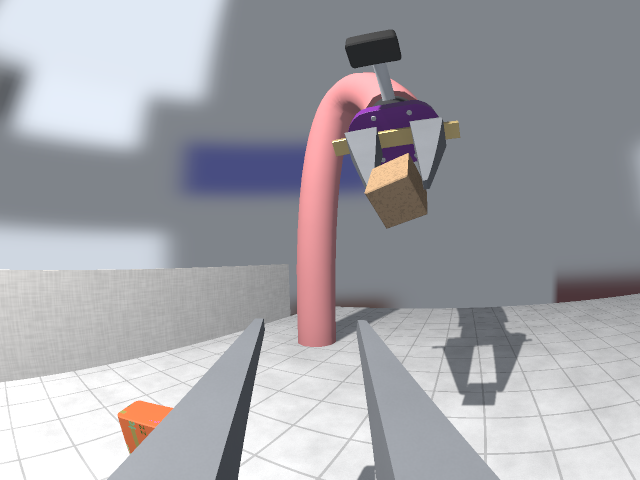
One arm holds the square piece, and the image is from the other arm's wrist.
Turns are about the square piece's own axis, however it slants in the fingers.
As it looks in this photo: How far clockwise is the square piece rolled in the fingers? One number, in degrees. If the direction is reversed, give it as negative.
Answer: -18
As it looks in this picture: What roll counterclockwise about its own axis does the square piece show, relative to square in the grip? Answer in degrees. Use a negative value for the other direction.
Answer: 18
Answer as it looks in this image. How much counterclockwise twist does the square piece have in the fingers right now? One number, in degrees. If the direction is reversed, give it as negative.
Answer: 18
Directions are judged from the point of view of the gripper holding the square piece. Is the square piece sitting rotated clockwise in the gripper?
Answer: Yes
